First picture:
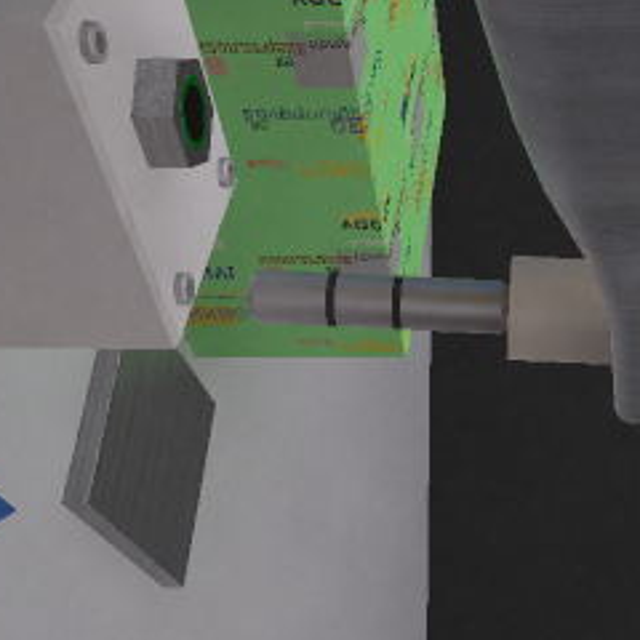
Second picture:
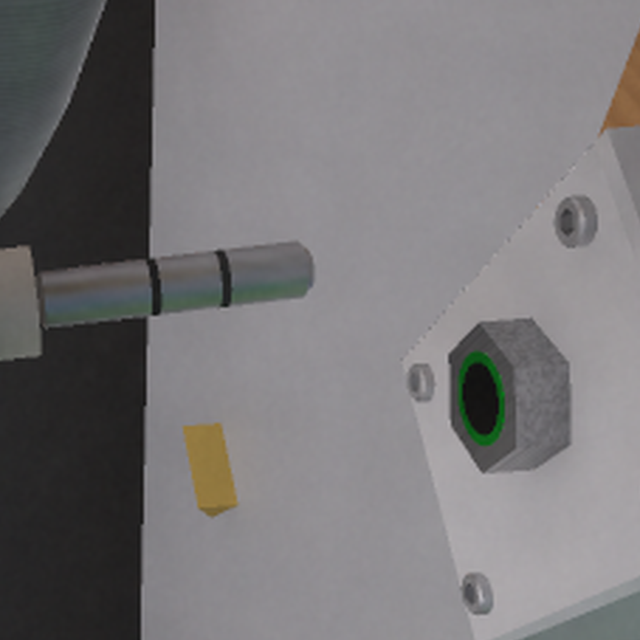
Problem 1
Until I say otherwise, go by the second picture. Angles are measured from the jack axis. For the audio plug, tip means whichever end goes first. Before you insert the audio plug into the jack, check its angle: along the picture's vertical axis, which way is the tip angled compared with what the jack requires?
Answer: Up
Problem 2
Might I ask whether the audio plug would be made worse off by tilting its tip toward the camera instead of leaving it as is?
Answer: Yes
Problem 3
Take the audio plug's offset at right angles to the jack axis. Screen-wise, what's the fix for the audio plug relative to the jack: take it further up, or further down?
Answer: Take it further down on the screen.
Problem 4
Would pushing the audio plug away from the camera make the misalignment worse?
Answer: Yes
